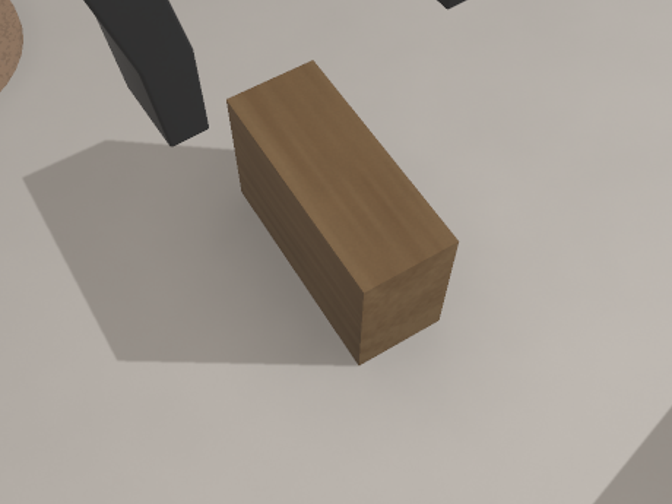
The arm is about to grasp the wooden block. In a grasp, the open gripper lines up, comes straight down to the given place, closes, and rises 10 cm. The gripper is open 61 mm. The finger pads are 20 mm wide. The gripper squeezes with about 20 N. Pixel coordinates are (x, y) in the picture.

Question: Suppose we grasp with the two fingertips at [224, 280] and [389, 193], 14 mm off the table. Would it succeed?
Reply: Yes.
